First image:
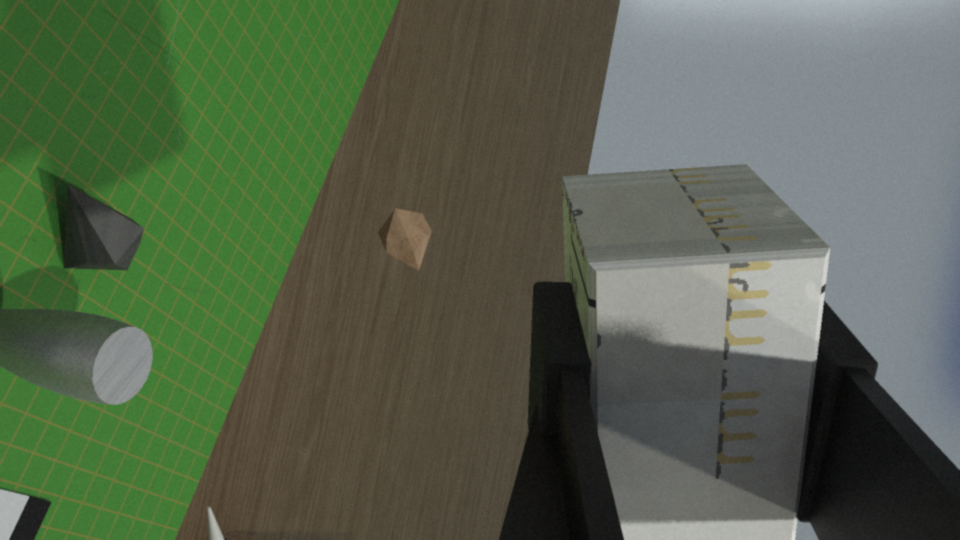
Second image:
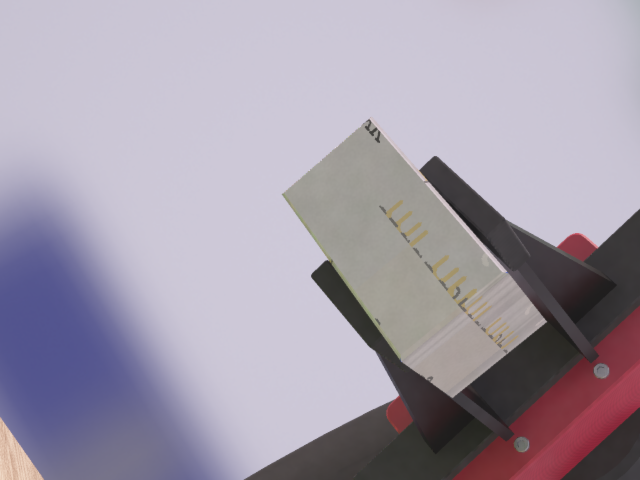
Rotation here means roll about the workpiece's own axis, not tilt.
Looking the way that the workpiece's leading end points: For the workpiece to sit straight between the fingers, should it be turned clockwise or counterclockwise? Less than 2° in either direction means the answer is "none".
clockwise
